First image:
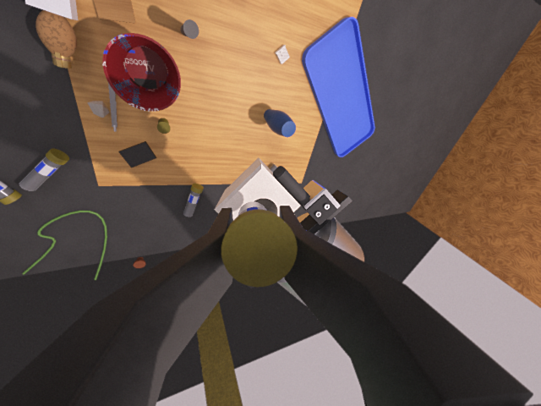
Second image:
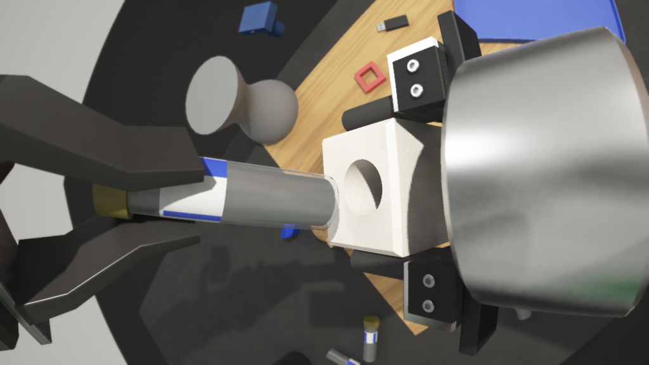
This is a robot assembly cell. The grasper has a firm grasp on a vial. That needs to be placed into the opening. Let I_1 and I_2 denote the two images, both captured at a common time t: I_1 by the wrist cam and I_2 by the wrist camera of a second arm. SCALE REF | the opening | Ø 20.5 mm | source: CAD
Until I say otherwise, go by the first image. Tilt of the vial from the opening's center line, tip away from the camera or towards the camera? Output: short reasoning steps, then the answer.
Tip at (252, 216)
50 mm back along its center line: (256, 233)
If it were straight, that would be at (253, 256)
The difference has a component of 21.8 px towards the camera
At about 2.2 px/mm, that's 21.8 / 2.2 = 9.9 mm
Its rear end leans asin(9.9 / 50) = 11° that way, so its tip points away from the camera
Final answer: away
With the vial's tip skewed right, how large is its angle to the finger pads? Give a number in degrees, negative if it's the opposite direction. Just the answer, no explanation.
-3
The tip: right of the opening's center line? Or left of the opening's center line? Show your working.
Tip at (252, 216), opening at (263, 212)
Gap along the axis ≈ 11.0 mm
Pushed straight in, it lands at (252, 210)
Its miss has a component of 10.3 px left
Scale that way ≈ 1.44 px/mm
Offset = 10.3 / 1.44 = 7.2 mm
Final answer: left
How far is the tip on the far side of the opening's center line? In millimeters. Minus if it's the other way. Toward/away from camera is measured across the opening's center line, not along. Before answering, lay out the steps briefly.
The first image: tip at (252, 216), opening at (263, 212)
The second image: tip at (326, 203), opening at (361, 188)
Let g be the gap along the axis, d the offset away from the first image's camera, and s the offset to the right in the first image
s ≈ -7.1 mm
In the first image it looks 1.3 mm out along the axis: 0.33 g + 0.94 d + 0.07 s = 1.3
In the second image it looks 12.2 mm out along the axis: 0.75 g - 0.52 d - 0.42 s = 12.2
Solving: g = 11.0 mm, d = -1.9 mm
Final answer: -1.9
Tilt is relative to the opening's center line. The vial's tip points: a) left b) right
a
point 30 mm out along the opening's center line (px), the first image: (266, 229)
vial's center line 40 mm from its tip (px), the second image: (208, 190)
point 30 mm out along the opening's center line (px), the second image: (284, 192)
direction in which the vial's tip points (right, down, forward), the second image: [0.89, 0.12, 0.44]
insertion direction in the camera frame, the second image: [0.82, -0.03, 0.56]
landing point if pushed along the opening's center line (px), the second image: (351, 200)
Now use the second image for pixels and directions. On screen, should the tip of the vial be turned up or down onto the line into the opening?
up
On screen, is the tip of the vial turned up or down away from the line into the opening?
down
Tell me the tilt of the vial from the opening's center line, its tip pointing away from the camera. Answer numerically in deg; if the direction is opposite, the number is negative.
-7
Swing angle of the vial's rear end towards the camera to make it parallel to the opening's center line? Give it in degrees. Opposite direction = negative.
7
